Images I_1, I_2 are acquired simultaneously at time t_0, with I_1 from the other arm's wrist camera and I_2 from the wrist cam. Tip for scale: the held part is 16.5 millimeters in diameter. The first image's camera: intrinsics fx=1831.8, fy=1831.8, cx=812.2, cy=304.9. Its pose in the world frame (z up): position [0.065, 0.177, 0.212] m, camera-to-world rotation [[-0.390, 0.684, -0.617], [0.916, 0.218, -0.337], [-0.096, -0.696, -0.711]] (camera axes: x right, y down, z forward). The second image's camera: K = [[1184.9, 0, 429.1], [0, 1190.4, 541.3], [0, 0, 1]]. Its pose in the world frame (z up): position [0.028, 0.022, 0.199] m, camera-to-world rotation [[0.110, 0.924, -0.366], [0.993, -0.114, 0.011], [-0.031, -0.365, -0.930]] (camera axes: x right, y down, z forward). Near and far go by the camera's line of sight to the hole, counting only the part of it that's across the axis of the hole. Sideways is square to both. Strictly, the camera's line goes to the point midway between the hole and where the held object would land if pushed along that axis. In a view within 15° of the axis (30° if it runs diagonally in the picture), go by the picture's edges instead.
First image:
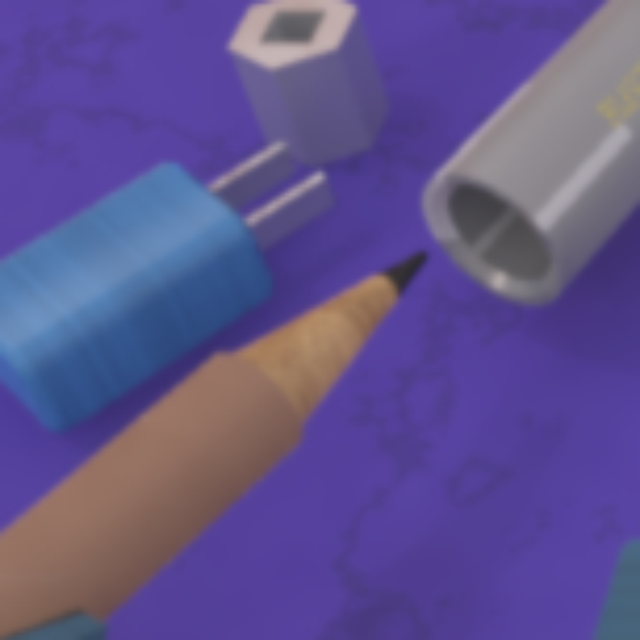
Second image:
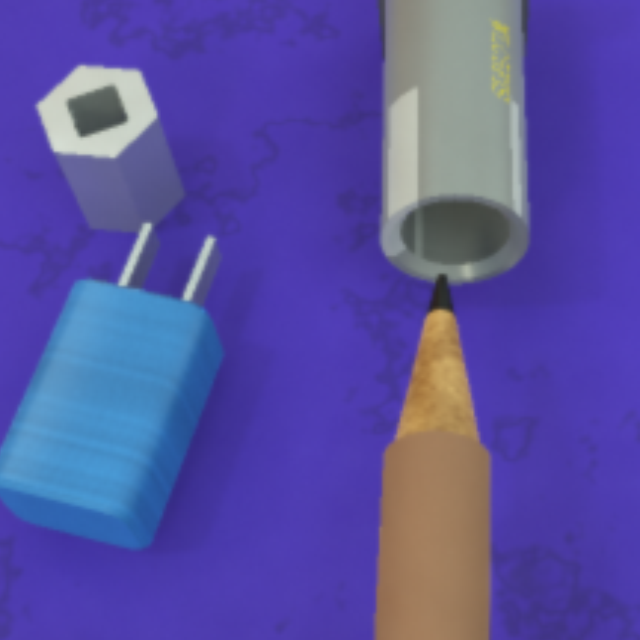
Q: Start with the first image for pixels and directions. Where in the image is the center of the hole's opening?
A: (492, 241)
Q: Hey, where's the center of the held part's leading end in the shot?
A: (424, 254)
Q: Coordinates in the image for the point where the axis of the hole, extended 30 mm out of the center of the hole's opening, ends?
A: (370, 372)
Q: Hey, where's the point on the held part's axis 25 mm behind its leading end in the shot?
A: (308, 355)
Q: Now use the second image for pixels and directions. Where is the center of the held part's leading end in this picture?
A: (442, 276)
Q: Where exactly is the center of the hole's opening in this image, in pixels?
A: (455, 241)
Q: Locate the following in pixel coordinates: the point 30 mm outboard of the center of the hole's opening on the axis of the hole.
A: (456, 392)
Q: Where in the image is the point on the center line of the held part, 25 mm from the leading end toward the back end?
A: (438, 402)
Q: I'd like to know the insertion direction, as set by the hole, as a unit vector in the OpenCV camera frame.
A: [0.00, -0.93, 0.37]
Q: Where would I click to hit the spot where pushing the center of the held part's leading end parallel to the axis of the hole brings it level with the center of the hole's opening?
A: (441, 218)
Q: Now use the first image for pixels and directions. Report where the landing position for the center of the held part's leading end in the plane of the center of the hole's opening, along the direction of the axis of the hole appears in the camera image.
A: (471, 205)
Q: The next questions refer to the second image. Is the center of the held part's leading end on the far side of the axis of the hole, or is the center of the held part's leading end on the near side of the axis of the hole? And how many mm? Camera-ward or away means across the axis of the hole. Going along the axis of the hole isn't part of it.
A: Near side, 6.5 mm
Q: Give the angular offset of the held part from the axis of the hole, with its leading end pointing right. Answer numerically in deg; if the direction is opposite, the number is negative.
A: 1
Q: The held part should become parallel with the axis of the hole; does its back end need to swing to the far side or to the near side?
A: Far side
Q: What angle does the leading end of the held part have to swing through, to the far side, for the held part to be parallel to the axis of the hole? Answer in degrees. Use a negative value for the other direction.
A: -5
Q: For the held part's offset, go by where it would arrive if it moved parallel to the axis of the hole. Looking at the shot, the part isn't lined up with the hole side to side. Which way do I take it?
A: Right
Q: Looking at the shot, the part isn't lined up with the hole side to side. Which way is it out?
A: Left
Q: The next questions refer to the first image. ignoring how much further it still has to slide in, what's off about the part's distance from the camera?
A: it's too close
